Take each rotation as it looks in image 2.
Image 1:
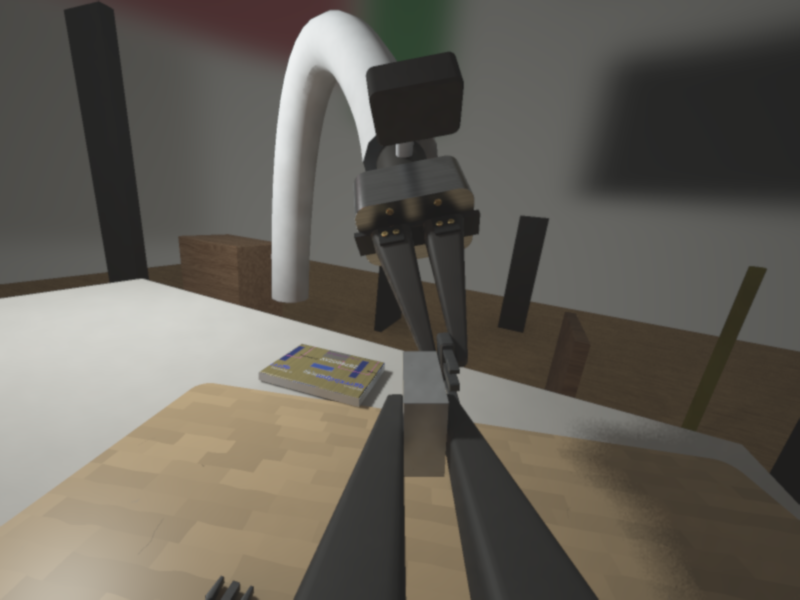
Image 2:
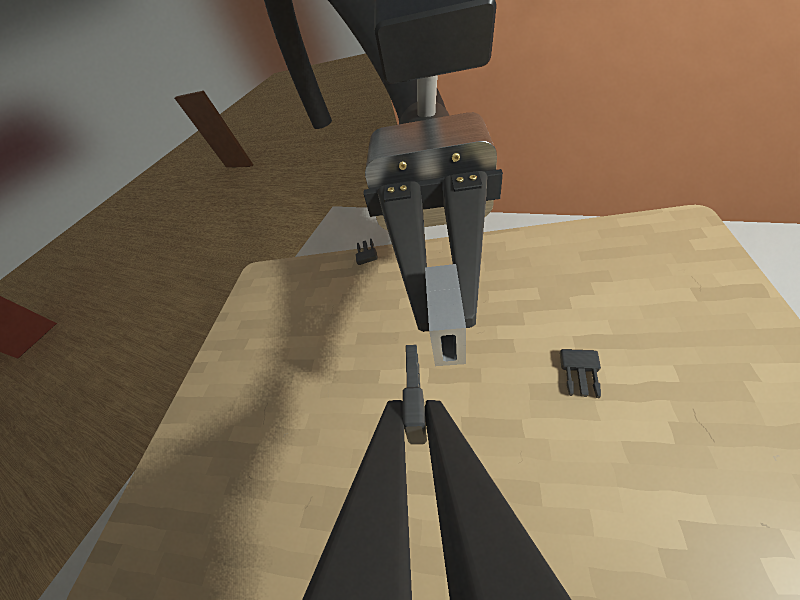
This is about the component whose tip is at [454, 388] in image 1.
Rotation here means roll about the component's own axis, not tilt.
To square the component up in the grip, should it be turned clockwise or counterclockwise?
Clockwise

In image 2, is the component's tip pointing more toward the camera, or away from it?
Away

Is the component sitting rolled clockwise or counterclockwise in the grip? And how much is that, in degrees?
7.4 degrees counterclockwise
